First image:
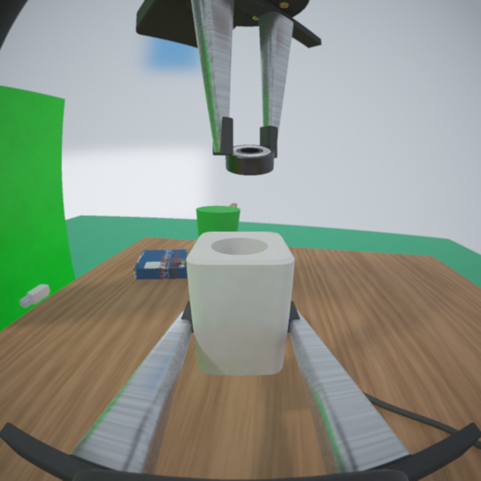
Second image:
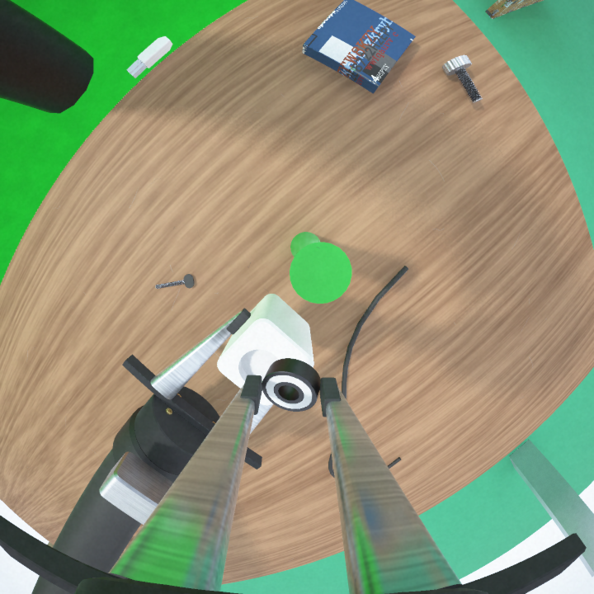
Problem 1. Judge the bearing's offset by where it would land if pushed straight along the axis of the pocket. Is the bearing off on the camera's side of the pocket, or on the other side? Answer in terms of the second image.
the camera's side

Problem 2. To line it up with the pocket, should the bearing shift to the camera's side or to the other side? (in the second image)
the other side

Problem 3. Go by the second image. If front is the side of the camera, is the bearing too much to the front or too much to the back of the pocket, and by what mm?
Too much to the front, 14 mm.

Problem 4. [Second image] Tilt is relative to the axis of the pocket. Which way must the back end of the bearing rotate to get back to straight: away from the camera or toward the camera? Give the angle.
Toward the camera, 17°

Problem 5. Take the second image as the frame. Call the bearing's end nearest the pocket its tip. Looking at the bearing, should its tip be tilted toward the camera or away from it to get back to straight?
away

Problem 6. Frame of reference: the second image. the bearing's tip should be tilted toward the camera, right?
no

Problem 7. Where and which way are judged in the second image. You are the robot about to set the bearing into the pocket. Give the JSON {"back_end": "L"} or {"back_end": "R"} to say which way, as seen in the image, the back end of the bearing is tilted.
{"back_end": "L"}

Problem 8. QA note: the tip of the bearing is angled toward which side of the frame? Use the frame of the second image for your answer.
Right

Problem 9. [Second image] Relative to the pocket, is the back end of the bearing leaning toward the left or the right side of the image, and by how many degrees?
Toward the left side, 12 degrees

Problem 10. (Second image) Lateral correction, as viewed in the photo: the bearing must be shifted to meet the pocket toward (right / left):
Left

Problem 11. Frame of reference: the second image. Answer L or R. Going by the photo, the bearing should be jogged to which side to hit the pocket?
L
